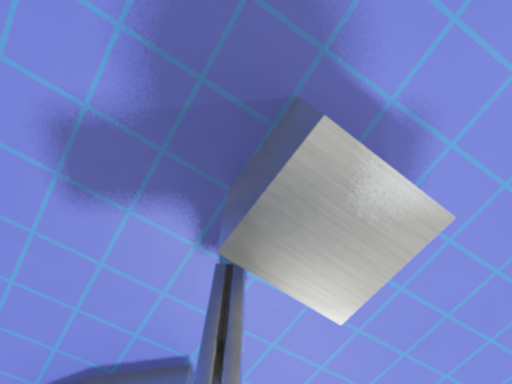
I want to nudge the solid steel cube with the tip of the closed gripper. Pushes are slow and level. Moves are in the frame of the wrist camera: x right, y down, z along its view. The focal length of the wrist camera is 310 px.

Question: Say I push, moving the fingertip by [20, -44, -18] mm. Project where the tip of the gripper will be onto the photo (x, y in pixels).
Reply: [276, 188]

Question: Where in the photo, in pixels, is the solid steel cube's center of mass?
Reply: [317, 200]

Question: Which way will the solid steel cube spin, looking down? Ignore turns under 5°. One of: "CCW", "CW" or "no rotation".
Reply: CW

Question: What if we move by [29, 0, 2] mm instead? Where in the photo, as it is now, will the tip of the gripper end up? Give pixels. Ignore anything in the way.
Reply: [294, 282]

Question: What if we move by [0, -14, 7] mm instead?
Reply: [231, 250]

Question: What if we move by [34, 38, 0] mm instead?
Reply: [304, 366]

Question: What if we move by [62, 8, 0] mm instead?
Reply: [365, 300]

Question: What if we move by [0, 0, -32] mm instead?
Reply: [223, 310]
